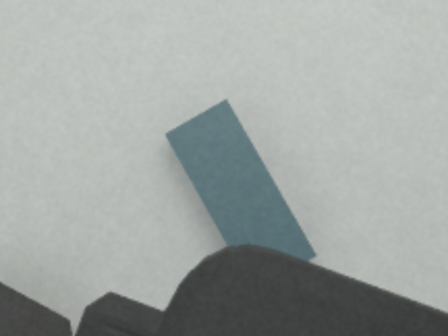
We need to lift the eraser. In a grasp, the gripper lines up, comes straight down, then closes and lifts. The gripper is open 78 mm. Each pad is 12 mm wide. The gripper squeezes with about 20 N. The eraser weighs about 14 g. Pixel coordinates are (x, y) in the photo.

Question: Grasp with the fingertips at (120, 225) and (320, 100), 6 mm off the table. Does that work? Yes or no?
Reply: Yes
